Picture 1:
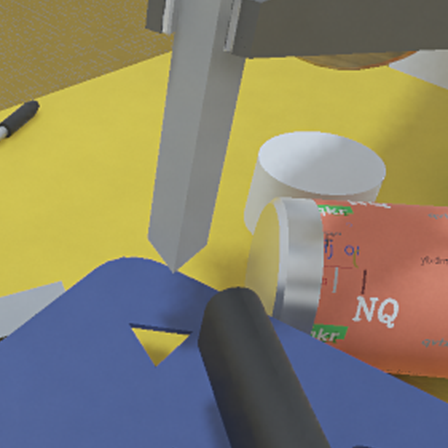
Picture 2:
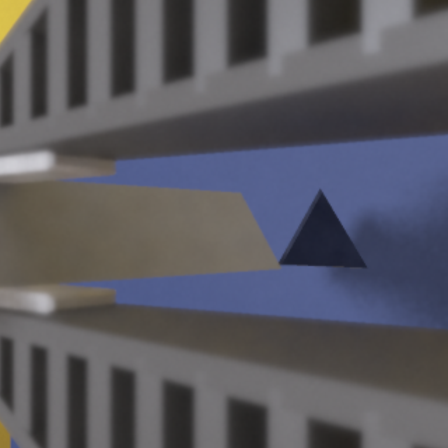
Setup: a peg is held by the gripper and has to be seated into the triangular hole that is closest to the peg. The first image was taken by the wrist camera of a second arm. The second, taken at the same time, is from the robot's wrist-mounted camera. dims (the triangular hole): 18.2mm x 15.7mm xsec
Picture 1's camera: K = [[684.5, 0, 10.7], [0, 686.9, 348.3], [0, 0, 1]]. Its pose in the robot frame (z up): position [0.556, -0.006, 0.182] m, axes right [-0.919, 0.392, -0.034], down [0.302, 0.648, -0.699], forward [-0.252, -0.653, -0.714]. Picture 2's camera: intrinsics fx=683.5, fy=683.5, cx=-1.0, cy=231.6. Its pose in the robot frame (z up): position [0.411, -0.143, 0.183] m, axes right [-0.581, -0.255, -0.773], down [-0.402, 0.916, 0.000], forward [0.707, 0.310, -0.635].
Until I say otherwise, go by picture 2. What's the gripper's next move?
It's lined up and straight, so slide it straight in.
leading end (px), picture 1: (175, 251)
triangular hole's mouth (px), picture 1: (158, 340)
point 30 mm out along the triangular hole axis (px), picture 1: (173, 253)
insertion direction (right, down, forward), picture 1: [0.03, 0.70, 0.71]
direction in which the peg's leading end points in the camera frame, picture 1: [0.03, 0.70, 0.71]
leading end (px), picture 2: (240, 242)
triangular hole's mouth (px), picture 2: (320, 240)
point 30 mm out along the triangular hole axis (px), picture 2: (237, 241)
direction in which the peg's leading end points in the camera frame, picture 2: [0.77, 0.00, 0.63]
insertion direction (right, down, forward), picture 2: [0.77, 0.00, 0.63]
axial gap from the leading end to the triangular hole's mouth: 30 mm
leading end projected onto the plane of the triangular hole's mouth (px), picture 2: (323, 240)
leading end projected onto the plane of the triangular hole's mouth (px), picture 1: (160, 338)
